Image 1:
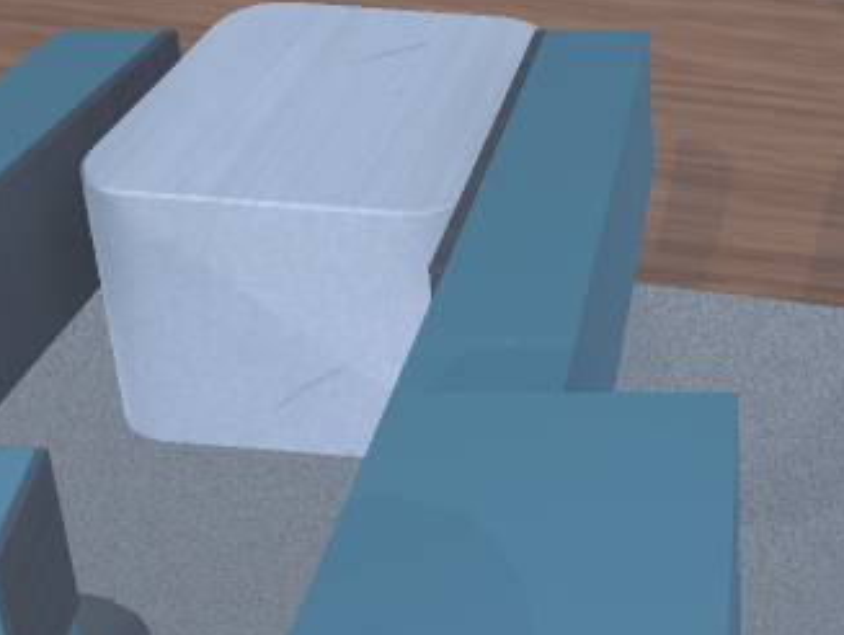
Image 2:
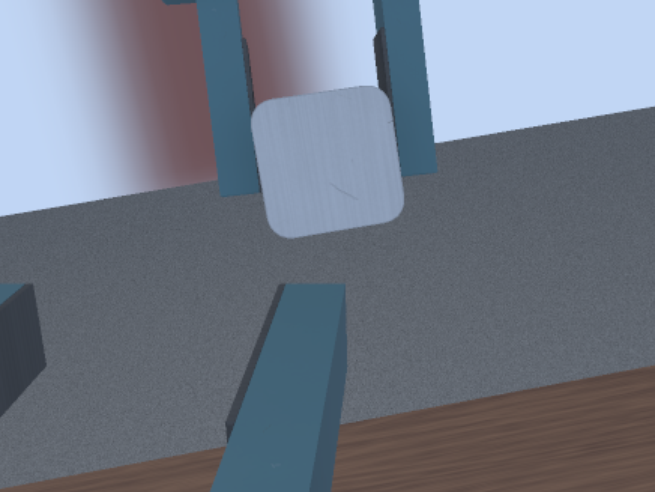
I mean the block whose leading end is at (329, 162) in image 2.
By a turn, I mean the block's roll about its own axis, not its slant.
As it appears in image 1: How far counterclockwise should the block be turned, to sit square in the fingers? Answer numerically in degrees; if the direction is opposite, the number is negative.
3
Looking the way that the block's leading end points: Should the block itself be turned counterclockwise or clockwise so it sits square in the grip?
Counterclockwise
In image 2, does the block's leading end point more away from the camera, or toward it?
Toward
